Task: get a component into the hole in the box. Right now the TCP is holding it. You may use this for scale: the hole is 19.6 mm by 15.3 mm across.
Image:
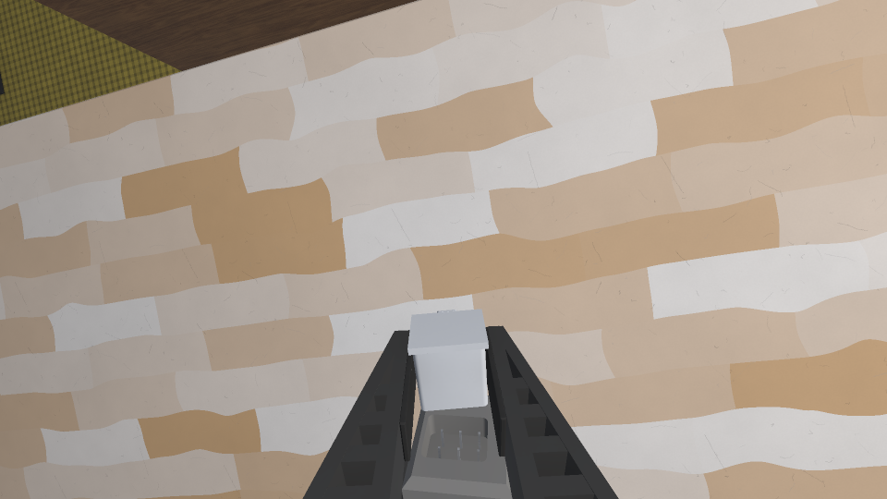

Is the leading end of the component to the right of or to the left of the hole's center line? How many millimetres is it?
Right, 0.3 mm
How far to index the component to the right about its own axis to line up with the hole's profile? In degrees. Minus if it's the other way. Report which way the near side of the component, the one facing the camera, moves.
-9
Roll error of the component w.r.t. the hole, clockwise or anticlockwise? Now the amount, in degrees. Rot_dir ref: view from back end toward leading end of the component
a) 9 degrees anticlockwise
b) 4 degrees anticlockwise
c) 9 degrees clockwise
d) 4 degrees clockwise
a
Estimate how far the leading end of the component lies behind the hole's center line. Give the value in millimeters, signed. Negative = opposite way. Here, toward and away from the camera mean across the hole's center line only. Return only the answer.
1.8
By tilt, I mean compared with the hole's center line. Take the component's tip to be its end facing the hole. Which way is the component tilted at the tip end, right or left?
Right
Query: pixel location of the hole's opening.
[455, 436]
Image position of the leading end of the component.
[453, 389]
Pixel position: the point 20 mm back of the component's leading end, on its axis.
[447, 334]
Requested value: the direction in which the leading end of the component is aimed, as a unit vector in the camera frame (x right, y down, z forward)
[0.08, 0.91, 0.40]
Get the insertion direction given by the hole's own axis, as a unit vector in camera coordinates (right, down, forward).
[0.06, 0.91, 0.41]
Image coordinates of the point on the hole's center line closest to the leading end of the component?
[452, 394]
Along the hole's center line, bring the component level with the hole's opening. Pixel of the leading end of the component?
[456, 431]
